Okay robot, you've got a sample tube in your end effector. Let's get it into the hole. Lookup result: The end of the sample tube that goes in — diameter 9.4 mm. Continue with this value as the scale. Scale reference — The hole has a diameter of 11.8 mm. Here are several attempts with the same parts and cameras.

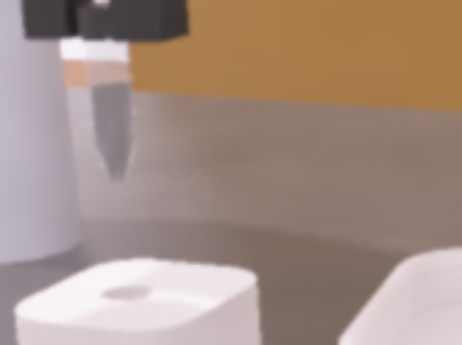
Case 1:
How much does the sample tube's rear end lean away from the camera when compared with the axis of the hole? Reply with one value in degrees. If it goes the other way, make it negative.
0
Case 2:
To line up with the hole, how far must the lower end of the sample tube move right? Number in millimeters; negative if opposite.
0
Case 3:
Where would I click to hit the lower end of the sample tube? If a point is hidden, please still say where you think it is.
[118, 186]
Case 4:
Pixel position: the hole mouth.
[127, 292]
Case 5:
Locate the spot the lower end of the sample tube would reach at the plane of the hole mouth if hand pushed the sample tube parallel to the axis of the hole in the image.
[127, 292]
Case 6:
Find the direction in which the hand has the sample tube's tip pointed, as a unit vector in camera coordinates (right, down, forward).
[0.09, 0.96, 0.27]

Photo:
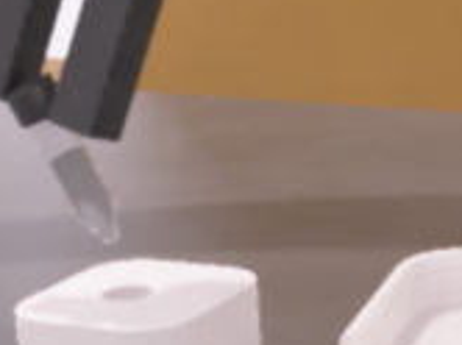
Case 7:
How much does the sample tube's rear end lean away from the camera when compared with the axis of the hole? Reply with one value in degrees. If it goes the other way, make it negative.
-4
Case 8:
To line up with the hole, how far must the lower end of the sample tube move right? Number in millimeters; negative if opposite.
2
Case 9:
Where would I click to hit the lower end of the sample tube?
[113, 240]
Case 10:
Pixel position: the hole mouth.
[127, 292]
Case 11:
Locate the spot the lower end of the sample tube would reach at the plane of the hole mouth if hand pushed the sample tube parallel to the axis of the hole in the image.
[117, 289]
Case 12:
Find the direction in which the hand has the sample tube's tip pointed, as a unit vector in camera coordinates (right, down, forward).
[0.47, 0.83, 0.29]

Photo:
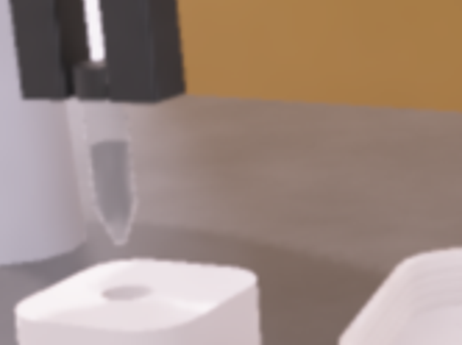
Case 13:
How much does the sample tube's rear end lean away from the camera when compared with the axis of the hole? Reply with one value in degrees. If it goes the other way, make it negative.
0
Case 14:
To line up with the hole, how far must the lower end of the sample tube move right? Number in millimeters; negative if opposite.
1
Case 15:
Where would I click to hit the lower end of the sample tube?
[120, 243]
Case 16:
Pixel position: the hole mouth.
[127, 292]
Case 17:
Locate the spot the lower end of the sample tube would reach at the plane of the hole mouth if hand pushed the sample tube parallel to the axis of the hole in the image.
[124, 296]
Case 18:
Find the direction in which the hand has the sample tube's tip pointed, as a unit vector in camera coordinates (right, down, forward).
[0.12, 0.95, 0.27]

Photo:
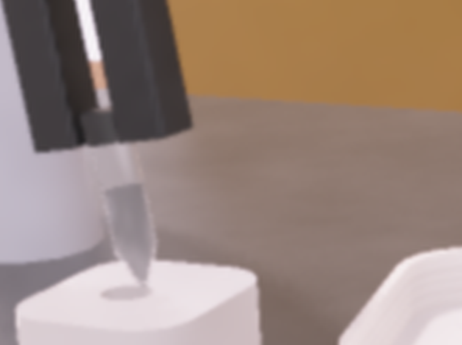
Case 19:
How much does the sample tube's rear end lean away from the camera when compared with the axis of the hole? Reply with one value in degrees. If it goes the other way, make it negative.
5
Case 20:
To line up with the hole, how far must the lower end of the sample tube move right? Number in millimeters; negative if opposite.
-4
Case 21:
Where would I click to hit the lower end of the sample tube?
[143, 285]
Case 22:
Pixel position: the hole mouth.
[127, 292]
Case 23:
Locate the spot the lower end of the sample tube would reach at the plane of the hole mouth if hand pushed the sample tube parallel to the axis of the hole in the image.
[144, 293]
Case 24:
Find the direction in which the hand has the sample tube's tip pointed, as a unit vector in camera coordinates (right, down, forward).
[0.21, 0.96, 0.18]

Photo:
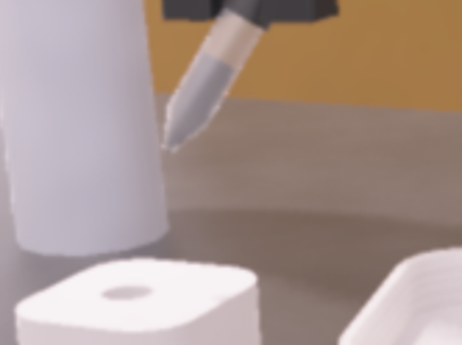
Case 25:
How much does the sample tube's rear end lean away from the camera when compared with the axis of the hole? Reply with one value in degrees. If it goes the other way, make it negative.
2
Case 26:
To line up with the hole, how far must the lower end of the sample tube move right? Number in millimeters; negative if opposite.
-11
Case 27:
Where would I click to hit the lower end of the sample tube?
[168, 149]
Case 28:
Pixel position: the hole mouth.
[127, 292]
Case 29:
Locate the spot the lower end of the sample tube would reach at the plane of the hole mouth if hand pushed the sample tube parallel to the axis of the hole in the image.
[178, 286]
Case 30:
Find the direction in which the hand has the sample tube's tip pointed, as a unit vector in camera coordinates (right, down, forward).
[-0.49, 0.85, 0.21]

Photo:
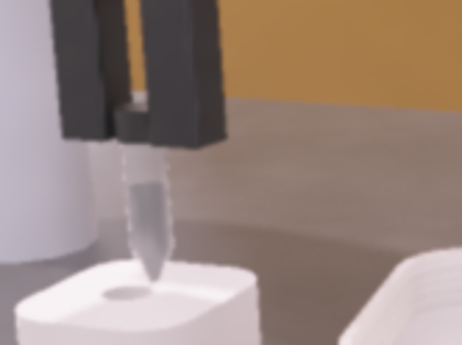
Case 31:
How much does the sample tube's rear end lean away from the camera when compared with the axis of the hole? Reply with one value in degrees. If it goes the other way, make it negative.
0
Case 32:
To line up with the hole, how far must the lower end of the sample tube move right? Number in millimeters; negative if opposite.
-6
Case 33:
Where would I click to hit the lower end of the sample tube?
[154, 284]
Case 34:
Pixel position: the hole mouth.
[127, 292]
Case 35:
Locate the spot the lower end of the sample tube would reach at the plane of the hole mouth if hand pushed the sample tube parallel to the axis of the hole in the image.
[155, 293]
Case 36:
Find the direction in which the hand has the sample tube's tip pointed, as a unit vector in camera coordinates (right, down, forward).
[0.09, 0.96, 0.27]

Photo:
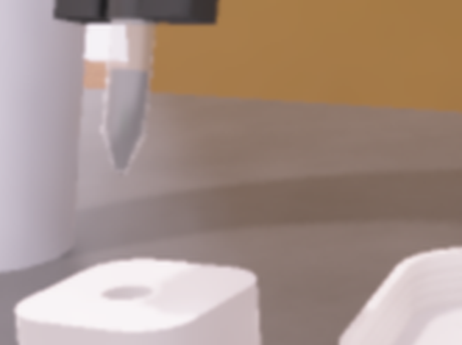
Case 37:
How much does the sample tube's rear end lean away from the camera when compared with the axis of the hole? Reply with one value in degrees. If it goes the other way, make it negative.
13
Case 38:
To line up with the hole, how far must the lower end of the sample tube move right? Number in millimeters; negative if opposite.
-1
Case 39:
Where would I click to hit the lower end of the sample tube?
[120, 173]
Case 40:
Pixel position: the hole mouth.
[127, 292]
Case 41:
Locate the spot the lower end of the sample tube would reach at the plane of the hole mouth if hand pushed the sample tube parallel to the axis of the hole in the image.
[130, 296]
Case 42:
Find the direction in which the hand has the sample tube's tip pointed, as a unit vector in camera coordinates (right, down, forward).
[-0.09, 1.00, 0.04]

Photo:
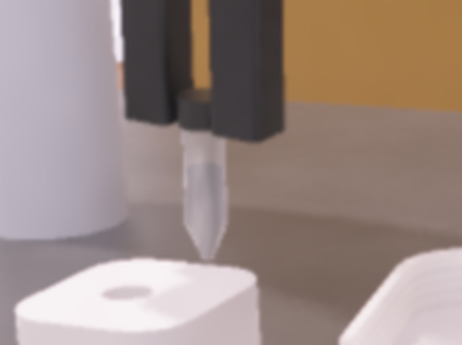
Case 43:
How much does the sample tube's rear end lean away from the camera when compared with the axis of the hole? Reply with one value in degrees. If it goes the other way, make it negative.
-6
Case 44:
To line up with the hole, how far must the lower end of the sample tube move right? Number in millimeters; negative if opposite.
-18
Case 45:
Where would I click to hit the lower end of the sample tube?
[207, 258]
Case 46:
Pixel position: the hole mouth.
[127, 292]
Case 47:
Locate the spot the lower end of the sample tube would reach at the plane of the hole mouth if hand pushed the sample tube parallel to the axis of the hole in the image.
[207, 259]
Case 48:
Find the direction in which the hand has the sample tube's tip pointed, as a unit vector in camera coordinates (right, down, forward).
[0.05, 0.93, 0.37]
